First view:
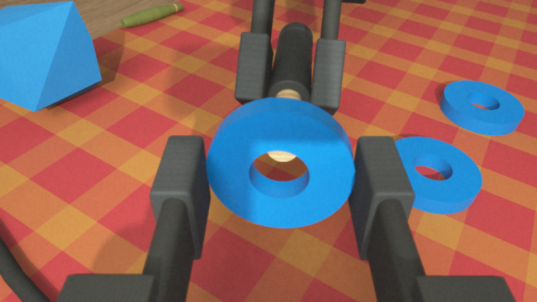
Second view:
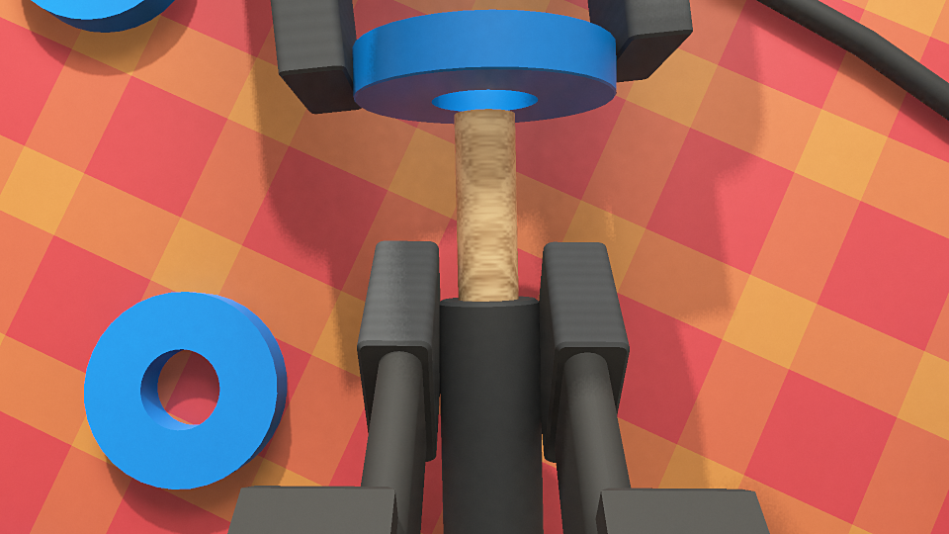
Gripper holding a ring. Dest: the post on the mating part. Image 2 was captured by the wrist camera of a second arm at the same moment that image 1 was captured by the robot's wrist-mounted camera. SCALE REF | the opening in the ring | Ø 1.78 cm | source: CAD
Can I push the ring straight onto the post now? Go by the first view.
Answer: Yes. It's lined up and straight, so push it straight on.
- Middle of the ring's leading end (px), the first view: [281, 159]
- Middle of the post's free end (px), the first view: [282, 148]
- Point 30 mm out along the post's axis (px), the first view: [274, 218]
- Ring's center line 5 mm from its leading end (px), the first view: [279, 169]
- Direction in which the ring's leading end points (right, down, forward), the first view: [0.10, -0.58, 0.81]
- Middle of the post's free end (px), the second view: [484, 114]
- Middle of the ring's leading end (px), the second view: [484, 101]
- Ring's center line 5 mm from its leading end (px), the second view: [484, 71]
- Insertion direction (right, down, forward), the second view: [0.02, 1.00, 0.03]
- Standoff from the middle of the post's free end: 0.0026 m
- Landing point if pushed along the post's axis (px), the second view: [485, 117]
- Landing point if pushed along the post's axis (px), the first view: [281, 154]
